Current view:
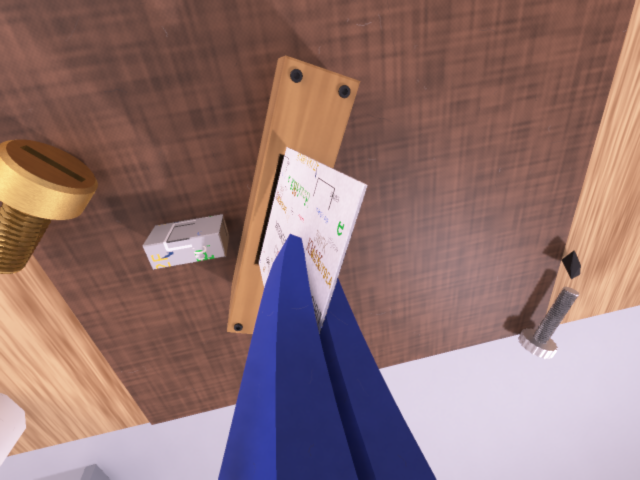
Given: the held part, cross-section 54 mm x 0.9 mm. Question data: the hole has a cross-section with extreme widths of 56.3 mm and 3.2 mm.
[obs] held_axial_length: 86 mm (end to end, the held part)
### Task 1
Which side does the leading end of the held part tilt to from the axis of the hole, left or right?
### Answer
Left
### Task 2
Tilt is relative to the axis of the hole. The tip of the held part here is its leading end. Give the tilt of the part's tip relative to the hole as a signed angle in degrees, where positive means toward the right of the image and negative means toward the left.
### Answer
-5°
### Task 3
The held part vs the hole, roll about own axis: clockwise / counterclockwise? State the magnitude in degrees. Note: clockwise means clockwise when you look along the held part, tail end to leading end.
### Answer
Clockwise, 1°
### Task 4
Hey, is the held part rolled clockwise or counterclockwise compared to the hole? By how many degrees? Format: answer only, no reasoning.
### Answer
Clockwise, 1°
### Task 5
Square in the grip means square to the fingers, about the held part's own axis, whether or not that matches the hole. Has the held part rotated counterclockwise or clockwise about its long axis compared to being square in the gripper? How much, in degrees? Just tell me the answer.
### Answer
Counterclockwise, 10°
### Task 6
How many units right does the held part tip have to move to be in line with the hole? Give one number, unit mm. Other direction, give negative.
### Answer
-1.9
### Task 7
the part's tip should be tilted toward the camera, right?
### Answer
yes
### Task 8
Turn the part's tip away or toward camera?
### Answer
toward
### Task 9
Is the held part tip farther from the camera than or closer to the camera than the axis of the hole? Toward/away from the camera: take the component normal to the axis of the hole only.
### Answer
Closer
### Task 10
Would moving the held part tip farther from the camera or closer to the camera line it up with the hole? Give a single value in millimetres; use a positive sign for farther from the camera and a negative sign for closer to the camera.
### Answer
4.9
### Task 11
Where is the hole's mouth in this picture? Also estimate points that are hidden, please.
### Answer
(269, 214)
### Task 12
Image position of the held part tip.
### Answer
(272, 208)
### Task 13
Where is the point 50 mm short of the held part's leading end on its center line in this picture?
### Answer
(293, 248)
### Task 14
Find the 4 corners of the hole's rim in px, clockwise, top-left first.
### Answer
(279, 154), (287, 156), (260, 265), (254, 264)
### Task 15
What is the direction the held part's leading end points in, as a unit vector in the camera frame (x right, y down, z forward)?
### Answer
[-0.25, -0.35, 0.90]
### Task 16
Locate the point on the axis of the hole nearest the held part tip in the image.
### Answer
(269, 218)
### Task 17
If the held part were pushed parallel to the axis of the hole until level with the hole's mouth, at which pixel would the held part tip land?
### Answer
(272, 204)
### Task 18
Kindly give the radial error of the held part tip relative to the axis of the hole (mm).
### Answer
5.2 mm
